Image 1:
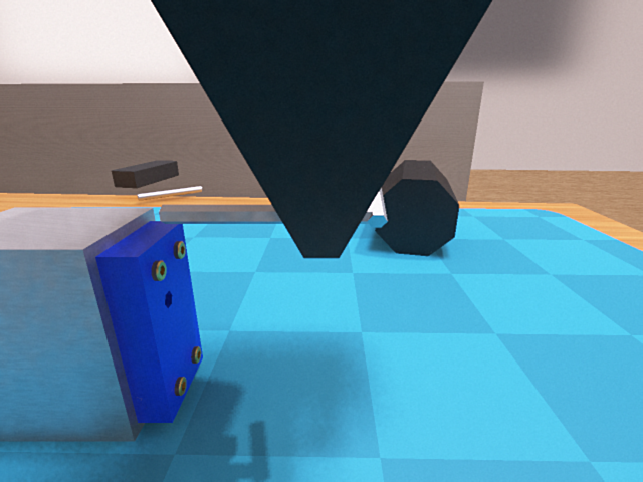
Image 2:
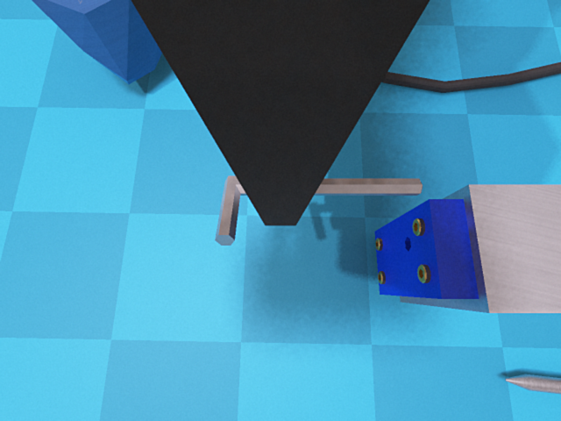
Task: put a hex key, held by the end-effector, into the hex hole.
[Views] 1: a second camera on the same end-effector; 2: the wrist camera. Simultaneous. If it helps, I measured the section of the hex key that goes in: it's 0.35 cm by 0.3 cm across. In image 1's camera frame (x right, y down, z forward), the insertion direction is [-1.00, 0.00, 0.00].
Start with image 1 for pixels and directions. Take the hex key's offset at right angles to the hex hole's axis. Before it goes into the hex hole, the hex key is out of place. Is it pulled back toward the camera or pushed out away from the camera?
Pulled back
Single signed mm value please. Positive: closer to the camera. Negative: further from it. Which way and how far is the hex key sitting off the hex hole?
17
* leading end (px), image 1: (162, 214)
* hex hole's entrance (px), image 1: (168, 299)
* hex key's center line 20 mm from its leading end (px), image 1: (275, 214)
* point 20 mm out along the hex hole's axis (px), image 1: (258, 299)
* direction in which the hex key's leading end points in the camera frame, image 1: [-1.00, 0.00, 0.00]
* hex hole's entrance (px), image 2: (407, 244)
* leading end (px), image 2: (419, 187)
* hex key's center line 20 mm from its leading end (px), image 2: (320, 187)
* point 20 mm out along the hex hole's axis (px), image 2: (333, 244)
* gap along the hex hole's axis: 6 mm
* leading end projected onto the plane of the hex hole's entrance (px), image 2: (448, 187)
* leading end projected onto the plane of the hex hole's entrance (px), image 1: (128, 214)
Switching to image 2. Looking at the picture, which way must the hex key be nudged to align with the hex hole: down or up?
Down
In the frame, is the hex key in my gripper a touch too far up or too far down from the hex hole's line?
up
